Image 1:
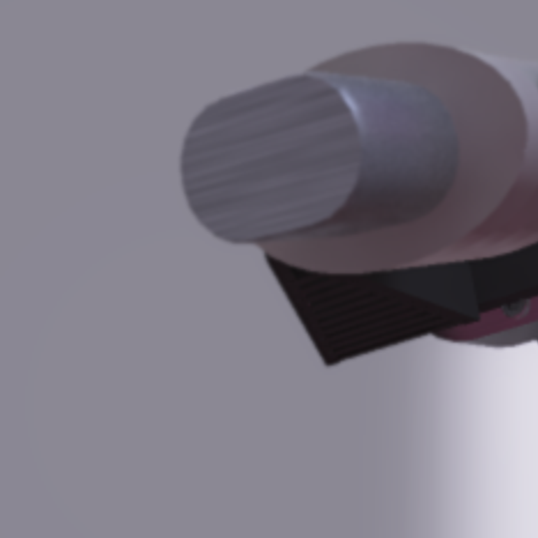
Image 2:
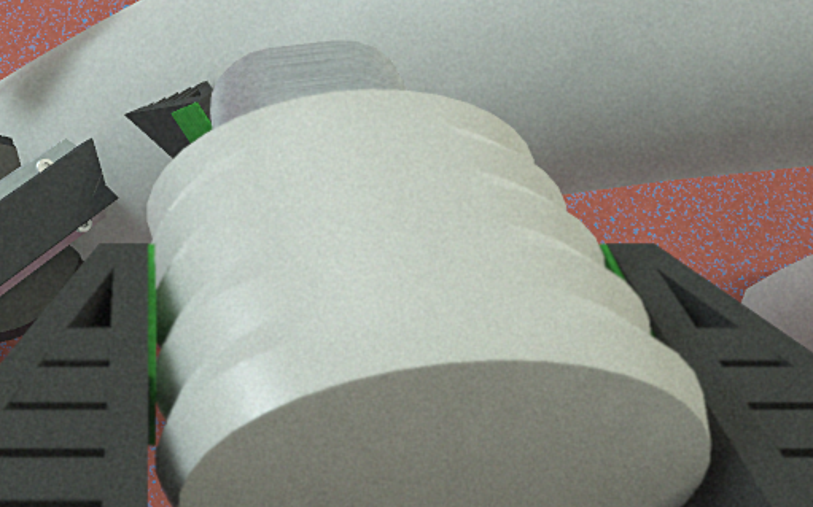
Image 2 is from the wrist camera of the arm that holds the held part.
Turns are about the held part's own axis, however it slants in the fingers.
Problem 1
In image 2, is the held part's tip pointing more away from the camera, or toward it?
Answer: away
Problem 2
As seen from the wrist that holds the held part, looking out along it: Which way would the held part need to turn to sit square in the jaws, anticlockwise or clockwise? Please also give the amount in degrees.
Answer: clockwise, 7 degrees
